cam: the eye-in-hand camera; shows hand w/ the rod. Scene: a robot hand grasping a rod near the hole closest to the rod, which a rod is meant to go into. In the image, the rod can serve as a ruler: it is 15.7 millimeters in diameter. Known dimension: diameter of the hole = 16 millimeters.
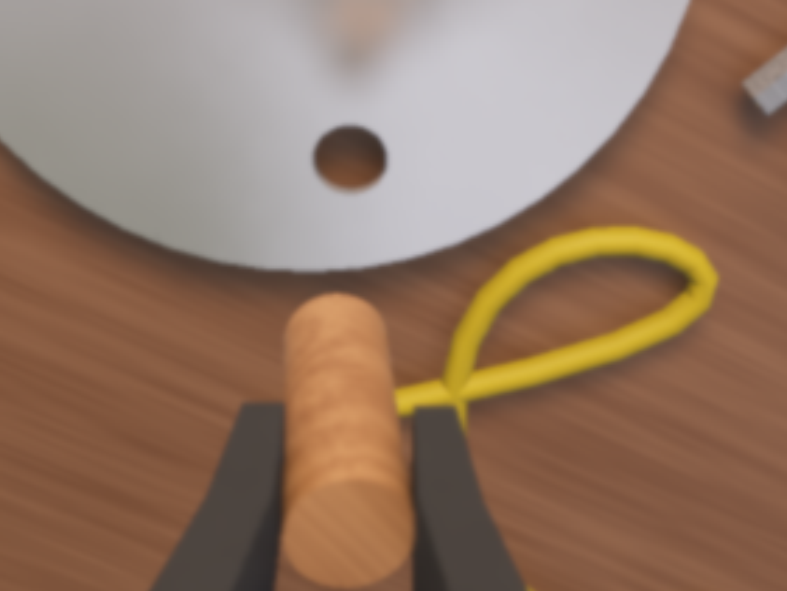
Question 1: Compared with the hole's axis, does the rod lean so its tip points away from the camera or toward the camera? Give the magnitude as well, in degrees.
Away, 1°

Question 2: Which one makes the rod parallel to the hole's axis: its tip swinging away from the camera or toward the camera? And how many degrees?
Toward, 1°

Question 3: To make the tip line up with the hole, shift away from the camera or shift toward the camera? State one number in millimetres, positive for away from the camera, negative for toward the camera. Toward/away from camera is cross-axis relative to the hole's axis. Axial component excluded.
-0.8

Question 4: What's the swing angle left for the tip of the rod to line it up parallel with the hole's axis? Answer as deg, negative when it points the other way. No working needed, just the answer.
-4

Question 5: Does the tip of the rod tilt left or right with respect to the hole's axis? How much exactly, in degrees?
Left, 4°

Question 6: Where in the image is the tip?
(335,339)

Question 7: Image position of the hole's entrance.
(350,159)

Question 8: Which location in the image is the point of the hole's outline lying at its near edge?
(352,124)

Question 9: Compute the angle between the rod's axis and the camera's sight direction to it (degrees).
31°

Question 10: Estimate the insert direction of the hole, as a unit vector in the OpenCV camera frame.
[-0.03, -0.33, 0.94]

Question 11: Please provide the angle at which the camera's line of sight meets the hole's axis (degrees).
23°

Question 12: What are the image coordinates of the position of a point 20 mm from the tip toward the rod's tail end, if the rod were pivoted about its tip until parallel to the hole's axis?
(329,417)

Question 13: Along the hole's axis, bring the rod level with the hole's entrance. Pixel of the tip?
(348,163)

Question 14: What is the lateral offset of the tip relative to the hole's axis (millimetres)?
0.8 mm
